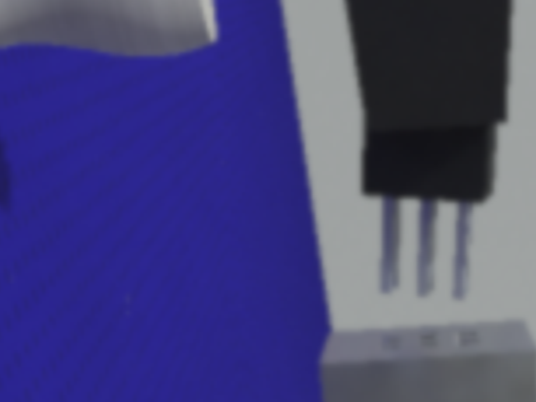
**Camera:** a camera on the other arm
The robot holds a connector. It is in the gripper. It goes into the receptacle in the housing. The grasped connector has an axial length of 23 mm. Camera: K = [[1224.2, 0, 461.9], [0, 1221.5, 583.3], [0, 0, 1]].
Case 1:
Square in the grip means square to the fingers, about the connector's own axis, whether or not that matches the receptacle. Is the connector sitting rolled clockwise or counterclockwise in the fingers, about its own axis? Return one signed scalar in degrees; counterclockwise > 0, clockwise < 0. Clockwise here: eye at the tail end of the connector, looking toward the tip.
-9
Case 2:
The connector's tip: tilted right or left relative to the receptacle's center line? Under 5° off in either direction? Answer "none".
left
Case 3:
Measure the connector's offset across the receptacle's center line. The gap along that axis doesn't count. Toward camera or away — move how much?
9.1 mm toward the camera.
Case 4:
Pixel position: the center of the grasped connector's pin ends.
(425, 293)
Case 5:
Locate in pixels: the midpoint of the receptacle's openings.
(428, 340)
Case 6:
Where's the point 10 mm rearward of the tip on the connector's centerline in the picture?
(429, 185)
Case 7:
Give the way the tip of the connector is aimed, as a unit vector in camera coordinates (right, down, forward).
[-0.05, 0.92, 0.39]
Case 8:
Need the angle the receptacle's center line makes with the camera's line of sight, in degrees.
79°
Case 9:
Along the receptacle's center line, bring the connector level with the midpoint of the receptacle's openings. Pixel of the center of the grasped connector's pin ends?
(427, 322)
